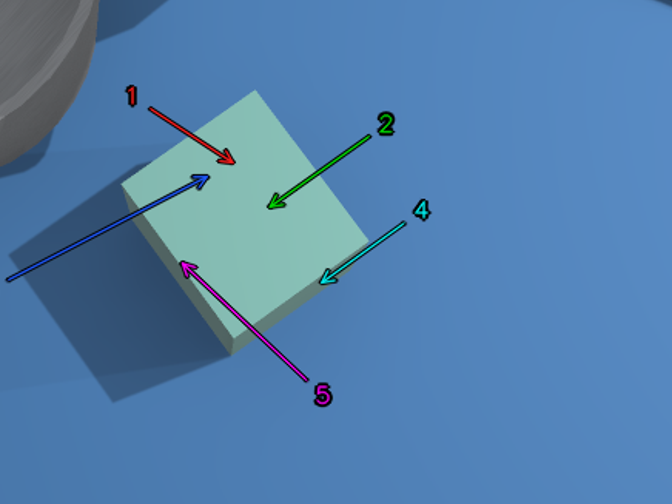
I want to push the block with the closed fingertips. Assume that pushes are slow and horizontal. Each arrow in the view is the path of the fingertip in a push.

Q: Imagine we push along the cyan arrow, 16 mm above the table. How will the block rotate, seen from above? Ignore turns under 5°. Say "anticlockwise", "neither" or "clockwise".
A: clockwise
